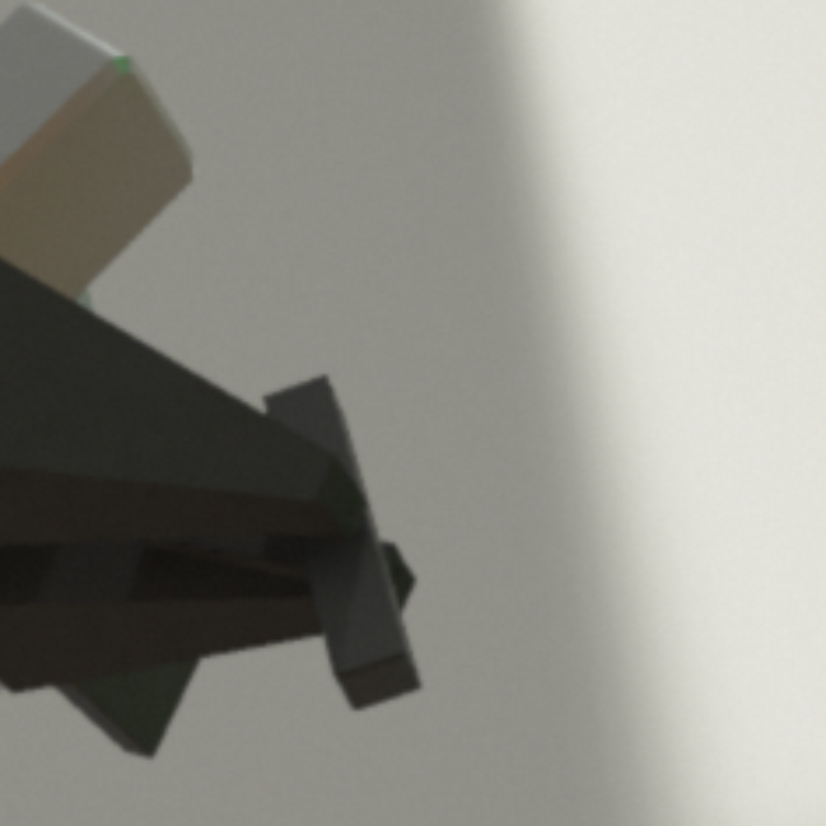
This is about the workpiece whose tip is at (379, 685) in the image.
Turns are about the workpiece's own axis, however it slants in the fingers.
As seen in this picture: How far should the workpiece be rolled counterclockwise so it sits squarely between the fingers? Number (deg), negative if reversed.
6
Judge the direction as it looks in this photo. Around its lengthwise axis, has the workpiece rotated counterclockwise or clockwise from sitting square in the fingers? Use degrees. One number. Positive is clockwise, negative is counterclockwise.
6
